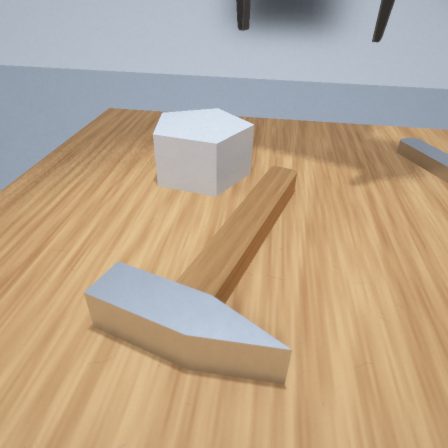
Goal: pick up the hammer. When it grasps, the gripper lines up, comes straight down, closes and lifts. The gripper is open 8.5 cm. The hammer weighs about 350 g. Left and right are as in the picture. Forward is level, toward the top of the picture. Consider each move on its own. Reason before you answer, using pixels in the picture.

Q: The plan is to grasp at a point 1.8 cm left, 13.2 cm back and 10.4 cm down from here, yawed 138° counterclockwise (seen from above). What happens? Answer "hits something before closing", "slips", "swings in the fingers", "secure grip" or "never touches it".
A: Open fingertips: (253, 245) and (336, 362)
Their height above the table: 0.5 cm
Way in: a finger hits the hammer at (261, 227).
Answer: hits something before closing

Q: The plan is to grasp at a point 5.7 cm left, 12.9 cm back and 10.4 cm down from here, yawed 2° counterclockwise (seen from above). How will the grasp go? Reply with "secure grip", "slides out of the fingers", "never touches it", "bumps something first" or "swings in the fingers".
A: Open fingertips: (144, 264) and (290, 317)
Their height above the table: 0.5 cm
Way in: clear.
The fingers overlap it by 1.3 cm from their tips.
Width at the pads: 2.0 cm
Once gripped, the pads press on it head-on.
Weight: about 350 g
Center of mass: (181, 307), 2.3 cm horizontally from the middle of where it's gripped
The pads can hold that.
Answer: secure grip
